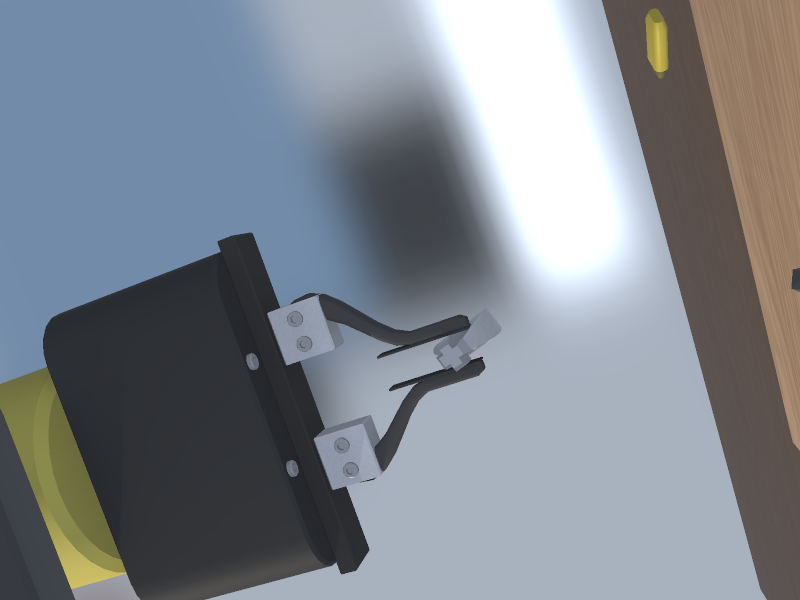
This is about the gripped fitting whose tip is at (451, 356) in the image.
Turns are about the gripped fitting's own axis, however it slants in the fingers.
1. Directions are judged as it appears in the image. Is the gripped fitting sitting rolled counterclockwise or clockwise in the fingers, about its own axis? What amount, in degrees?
counterclockwise, 18 degrees
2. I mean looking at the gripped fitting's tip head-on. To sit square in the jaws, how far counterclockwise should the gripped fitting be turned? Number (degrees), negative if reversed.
-18
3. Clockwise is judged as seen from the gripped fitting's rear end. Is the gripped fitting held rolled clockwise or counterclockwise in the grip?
clockwise
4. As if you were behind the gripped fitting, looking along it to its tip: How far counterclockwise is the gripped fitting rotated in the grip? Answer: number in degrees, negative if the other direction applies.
-18
